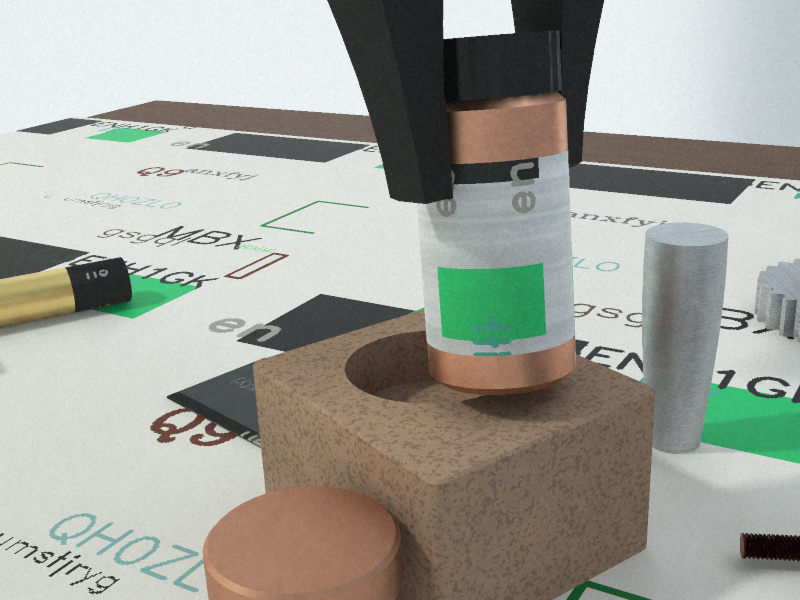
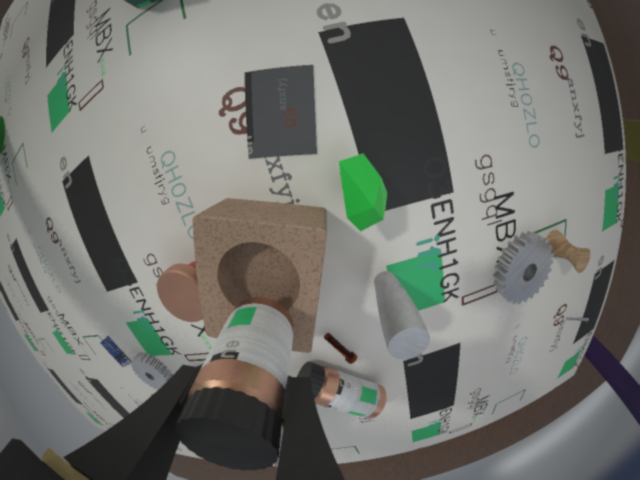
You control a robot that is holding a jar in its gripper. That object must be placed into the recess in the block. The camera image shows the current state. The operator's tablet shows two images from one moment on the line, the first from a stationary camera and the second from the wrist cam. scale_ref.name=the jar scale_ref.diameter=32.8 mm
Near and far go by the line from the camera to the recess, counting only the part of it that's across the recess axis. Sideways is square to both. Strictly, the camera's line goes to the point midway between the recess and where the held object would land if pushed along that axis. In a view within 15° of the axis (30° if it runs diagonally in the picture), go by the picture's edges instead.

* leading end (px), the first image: (502, 374)
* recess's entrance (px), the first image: (432, 364)
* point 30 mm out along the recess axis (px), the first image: (428, 245)
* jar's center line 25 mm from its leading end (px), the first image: (496, 265)
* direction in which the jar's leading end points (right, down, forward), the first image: [0.08, 0.97, 0.24]
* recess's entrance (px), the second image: (257, 282)
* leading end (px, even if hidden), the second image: (262, 323)
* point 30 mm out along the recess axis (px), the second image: (239, 320)
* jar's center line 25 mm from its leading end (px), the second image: (252, 353)
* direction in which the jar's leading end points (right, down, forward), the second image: [-0.04, -0.23, 0.97]
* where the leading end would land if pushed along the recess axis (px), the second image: (263, 318)
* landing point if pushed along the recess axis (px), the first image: (502, 390)
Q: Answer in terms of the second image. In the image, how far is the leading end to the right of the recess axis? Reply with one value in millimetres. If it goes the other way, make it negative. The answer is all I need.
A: 10
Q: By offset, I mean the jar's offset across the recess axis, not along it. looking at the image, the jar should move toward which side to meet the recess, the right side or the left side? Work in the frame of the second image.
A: the left side
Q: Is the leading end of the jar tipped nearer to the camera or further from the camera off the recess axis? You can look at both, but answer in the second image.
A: further
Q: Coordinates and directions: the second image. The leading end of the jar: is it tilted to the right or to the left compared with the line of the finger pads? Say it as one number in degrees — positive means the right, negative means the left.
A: -2.0
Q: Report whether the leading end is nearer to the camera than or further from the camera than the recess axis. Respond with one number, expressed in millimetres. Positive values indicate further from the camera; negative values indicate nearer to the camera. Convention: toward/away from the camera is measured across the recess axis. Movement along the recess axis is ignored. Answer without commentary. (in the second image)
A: 20
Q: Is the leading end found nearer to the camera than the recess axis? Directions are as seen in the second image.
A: no
